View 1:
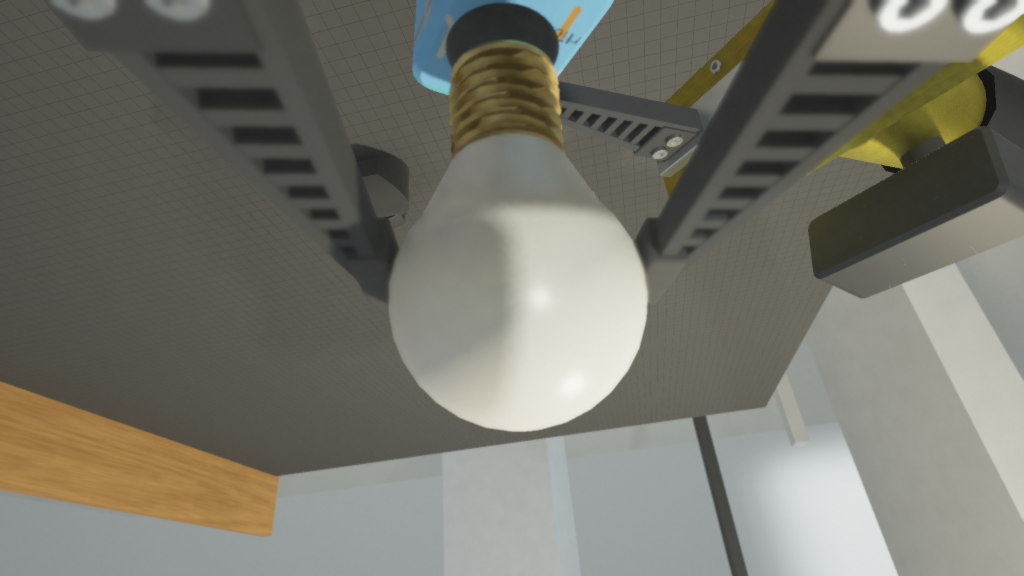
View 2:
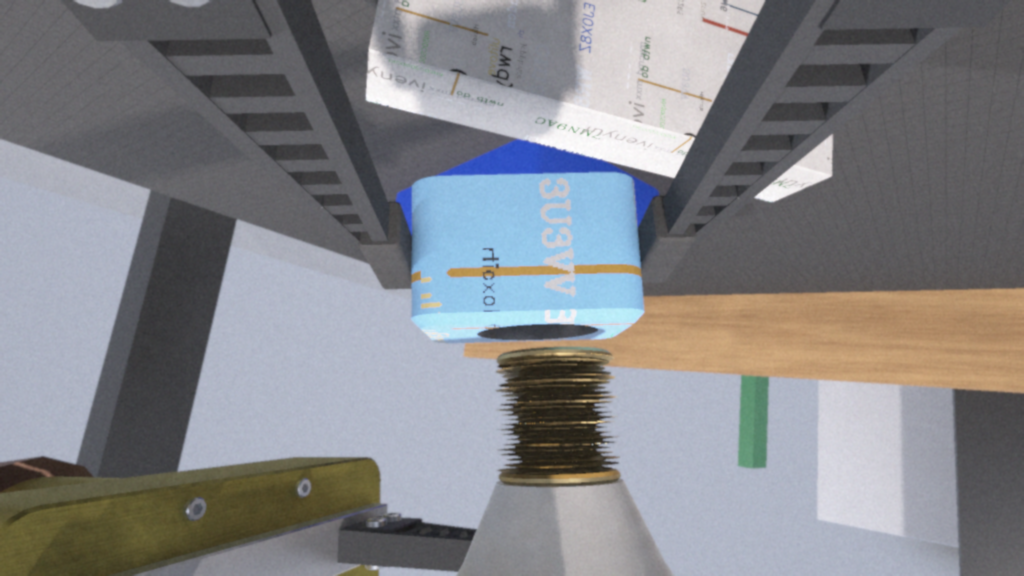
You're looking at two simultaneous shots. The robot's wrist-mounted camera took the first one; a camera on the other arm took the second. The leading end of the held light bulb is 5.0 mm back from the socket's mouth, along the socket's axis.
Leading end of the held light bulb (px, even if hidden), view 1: (503, 79)
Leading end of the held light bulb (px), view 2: (553, 354)
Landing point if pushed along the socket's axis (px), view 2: (552, 331)
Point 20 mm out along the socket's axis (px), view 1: (503, 119)
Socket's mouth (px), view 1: (502, 51)
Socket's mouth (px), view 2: (537, 332)

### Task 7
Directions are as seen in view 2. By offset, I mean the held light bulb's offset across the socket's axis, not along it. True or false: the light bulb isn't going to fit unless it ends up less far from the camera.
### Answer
False

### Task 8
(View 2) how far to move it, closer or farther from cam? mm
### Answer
farther, 1.3 mm
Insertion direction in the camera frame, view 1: [-0.02, -0.92, 0.39]
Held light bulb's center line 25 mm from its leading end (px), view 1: (508, 167)
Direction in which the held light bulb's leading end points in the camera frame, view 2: [-0.02, -0.97, 0.25]
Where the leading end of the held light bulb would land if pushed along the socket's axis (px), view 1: (502, 62)

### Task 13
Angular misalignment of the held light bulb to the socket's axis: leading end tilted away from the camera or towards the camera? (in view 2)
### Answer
Away

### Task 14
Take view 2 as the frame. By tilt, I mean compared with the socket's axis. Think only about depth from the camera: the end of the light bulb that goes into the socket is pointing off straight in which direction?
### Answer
Away from the camera
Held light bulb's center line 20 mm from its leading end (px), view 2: (558, 450)
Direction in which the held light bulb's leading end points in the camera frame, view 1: [-0.06, -0.92, 0.38]

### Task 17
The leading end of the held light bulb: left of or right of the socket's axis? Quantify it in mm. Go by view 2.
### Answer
3.4 mm right
